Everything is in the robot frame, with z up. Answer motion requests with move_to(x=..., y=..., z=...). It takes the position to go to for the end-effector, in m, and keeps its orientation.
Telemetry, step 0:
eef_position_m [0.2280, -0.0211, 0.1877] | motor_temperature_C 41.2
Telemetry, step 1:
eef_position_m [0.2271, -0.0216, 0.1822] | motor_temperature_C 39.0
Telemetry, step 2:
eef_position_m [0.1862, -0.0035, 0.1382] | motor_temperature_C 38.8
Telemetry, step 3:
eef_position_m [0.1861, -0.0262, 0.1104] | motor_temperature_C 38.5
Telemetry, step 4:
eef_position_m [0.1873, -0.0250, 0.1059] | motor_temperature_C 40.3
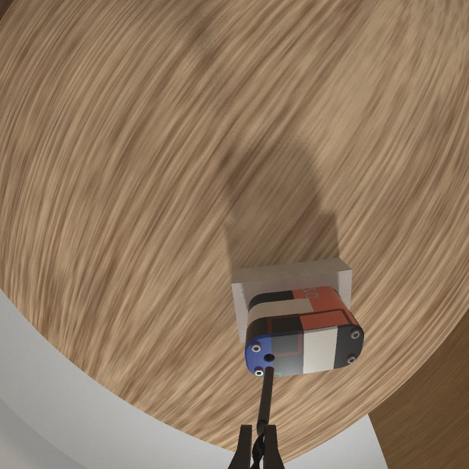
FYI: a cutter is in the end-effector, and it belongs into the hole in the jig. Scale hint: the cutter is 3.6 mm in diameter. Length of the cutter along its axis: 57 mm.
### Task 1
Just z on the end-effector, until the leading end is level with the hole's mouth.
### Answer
move_to(x=0.1873, y=-0.0250, z=0.0938)
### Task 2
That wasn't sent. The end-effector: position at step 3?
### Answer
[0.1861, -0.0262, 0.1104]
